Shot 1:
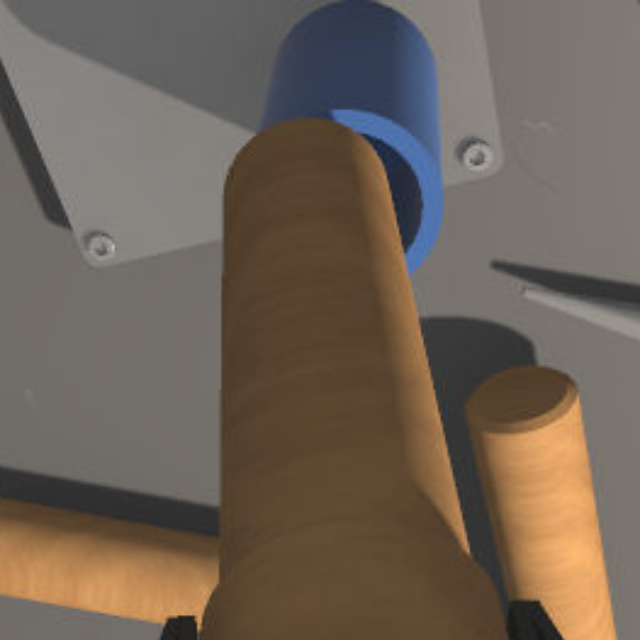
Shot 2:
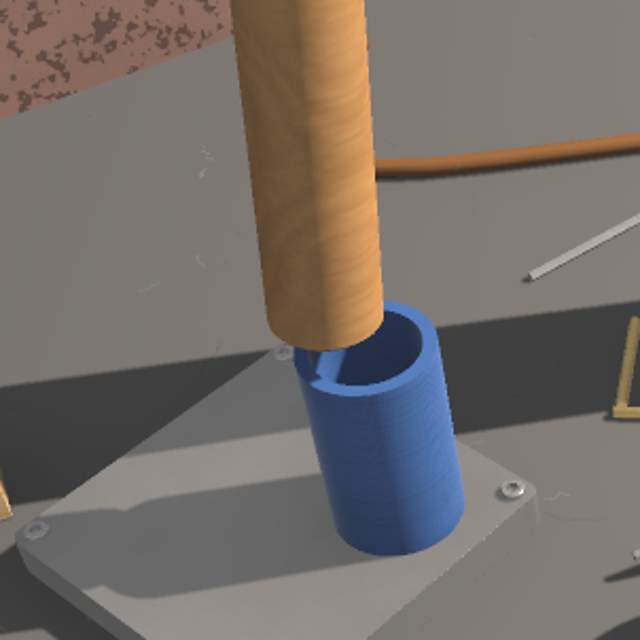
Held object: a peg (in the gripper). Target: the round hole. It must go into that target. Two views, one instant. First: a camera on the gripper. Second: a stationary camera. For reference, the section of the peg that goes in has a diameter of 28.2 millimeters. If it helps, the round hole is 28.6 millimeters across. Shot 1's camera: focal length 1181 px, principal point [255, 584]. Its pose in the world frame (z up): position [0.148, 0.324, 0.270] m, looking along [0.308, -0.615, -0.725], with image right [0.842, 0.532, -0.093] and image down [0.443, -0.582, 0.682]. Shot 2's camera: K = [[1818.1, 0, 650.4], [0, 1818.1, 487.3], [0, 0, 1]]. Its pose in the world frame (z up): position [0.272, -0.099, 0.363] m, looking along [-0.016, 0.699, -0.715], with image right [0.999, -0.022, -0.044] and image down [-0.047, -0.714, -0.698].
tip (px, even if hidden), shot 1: [305, 194]
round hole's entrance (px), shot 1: [342, 209]
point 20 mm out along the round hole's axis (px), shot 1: [337, 264]
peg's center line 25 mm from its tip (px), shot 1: [312, 266]
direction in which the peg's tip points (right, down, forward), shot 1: [-0.02, -0.69, 0.73]
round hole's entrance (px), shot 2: [365, 346]
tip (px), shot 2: [326, 321]
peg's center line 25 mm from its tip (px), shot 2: [318, 236]
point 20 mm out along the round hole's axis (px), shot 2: [352, 284]
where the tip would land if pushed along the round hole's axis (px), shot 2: [331, 344]
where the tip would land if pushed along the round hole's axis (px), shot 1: [307, 175]
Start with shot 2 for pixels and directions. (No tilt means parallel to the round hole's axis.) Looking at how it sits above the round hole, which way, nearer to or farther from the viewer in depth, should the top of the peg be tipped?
Toward the viewer
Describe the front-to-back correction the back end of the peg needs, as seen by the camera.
Leaning toward the camera
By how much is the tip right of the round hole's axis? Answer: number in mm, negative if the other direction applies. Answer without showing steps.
-8.0
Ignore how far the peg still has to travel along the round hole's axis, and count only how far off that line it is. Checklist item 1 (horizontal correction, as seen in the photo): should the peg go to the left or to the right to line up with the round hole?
Right
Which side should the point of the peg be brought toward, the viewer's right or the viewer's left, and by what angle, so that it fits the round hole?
The viewer's right, 6°
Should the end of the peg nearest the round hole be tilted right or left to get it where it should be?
right
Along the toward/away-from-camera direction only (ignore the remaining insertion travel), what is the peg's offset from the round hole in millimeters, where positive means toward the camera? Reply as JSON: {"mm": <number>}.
{"mm": -3.6}
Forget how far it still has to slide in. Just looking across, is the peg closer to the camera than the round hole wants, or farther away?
farther away
